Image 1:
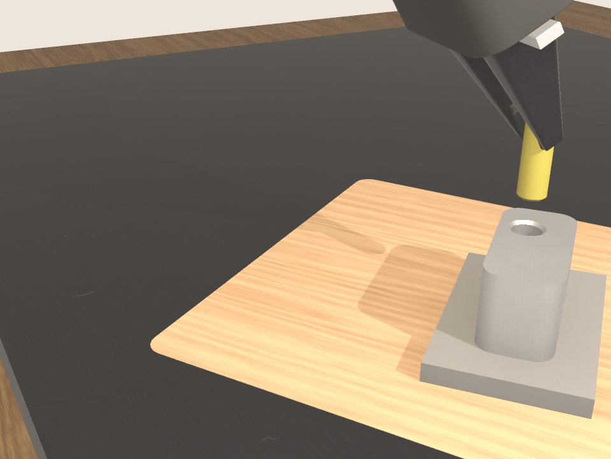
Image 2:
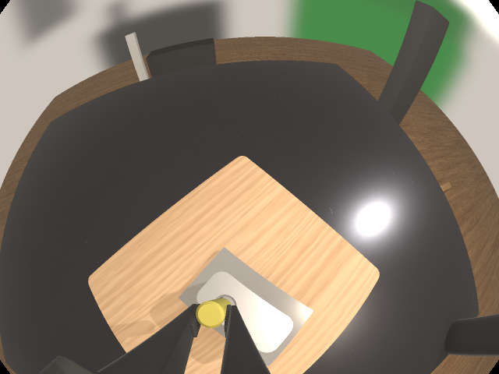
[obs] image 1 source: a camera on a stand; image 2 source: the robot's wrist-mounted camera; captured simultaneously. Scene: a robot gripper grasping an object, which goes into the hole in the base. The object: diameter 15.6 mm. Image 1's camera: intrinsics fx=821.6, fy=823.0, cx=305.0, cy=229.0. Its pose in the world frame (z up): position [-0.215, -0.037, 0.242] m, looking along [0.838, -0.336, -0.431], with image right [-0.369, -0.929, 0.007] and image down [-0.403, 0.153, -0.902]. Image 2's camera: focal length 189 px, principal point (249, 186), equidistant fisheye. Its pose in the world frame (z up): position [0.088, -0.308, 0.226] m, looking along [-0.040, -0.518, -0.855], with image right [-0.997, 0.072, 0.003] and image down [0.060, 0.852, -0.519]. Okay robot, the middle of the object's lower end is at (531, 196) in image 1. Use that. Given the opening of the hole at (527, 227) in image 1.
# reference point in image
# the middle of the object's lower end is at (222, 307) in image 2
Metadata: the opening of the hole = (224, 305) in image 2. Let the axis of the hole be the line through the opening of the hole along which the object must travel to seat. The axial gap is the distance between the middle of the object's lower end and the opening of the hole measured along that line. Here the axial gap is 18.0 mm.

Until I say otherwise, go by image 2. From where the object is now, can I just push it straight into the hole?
Yes. It's lined up and straight, so guide it straight in.

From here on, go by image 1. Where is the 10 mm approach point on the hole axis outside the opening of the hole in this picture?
(529, 210)

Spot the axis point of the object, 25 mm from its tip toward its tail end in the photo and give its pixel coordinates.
(537, 151)

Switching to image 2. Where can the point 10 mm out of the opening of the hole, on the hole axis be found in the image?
(223, 306)

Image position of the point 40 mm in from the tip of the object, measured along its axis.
(212, 313)

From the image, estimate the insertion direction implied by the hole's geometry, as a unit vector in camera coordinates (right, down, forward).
[0.00, 0.52, 0.85]

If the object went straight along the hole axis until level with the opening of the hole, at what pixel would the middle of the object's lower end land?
(225, 305)

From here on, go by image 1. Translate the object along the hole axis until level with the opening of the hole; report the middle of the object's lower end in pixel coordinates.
(526, 227)
